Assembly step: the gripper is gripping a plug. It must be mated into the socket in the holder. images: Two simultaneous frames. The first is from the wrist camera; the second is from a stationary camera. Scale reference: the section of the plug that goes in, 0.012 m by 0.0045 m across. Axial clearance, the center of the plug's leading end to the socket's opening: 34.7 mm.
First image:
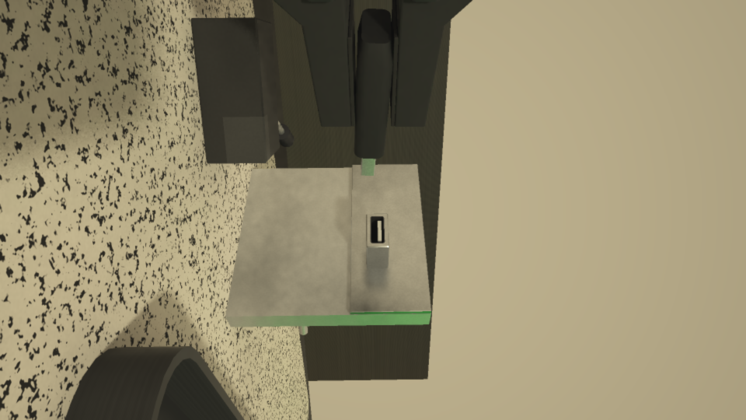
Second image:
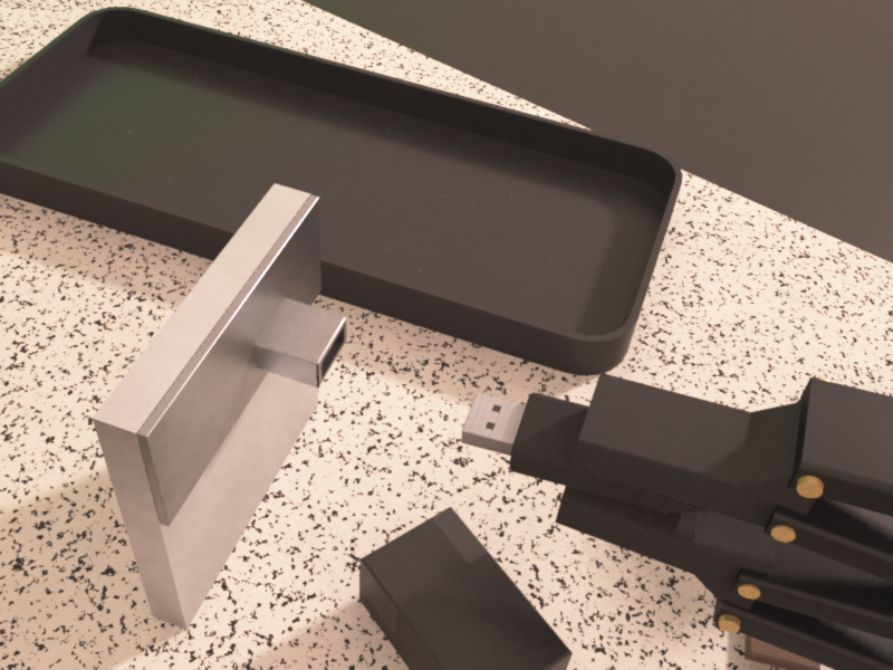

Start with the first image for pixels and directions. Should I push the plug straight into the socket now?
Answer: No. Tilt the plug's back end 2.9° left and 2.0° away from the camera, pivoting on its leading end. Shift the plug 3.5 mm right and 3.2 mm towards the camera. Then slide it straight in.
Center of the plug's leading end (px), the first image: [367, 162]
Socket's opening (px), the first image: [377, 229]
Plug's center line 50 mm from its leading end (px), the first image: [375, 35]
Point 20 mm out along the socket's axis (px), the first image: [377, 197]
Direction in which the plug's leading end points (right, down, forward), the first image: [-0.05, 0.59, 0.81]
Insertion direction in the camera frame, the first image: [0.00, 0.62, 0.79]
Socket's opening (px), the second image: [332, 352]
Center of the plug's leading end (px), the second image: [468, 417]
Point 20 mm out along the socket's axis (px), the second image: [413, 377]
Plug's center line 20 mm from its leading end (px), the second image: [554, 439]
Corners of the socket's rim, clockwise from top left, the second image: [343, 327], [343, 341], [322, 378], [321, 363]
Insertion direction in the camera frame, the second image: [-0.94, -0.29, 0.18]
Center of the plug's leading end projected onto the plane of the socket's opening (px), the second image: [327, 371]
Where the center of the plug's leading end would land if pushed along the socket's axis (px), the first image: [368, 223]
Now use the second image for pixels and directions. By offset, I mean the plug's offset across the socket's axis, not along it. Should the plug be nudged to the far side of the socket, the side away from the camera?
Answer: No
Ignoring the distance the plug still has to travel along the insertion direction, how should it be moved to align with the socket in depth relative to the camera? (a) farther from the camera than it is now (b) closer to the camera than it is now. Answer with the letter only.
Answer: b
